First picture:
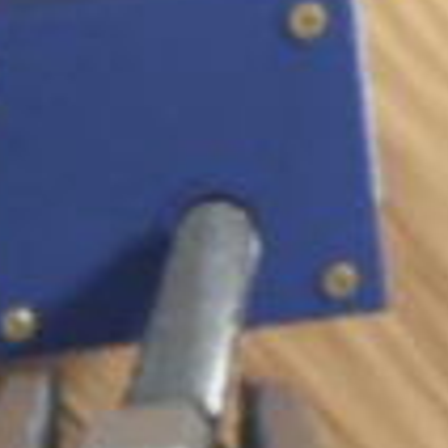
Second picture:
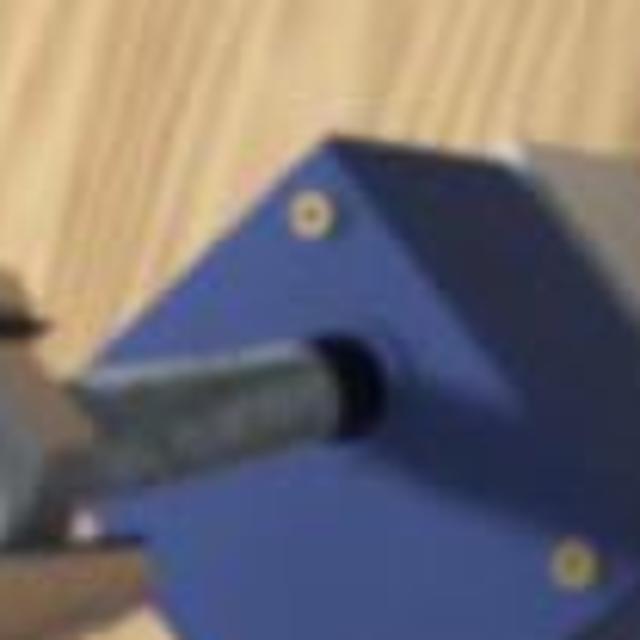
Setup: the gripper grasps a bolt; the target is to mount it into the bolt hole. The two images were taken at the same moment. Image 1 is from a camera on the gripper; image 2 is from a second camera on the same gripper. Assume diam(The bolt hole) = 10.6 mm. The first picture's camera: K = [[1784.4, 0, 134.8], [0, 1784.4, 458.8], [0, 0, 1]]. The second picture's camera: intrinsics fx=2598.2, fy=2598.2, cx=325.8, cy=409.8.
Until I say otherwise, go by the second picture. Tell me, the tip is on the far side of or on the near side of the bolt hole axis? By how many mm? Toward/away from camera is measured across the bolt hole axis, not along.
1.8 mm to the far side
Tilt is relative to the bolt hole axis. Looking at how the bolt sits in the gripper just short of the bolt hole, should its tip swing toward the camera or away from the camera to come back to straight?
Its tip should swing 5° toward the camera.
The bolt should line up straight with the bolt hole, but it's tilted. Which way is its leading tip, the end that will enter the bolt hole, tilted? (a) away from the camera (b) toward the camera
a
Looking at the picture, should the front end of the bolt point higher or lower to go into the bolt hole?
lower
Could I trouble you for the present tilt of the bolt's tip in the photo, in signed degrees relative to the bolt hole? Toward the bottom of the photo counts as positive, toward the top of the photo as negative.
-3°
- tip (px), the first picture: (216, 239)
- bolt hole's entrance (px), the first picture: (216, 236)
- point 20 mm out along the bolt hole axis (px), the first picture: (213, 300)
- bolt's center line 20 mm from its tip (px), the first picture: (197, 313)
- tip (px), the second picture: (289, 400)
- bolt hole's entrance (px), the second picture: (337, 389)
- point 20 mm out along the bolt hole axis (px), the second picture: (233, 393)
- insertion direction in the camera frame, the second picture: [0.44, -0.03, 0.90]
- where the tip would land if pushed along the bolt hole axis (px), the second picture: (320, 398)
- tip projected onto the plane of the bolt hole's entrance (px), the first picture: (217, 220)
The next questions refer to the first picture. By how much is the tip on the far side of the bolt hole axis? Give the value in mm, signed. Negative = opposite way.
-2.0
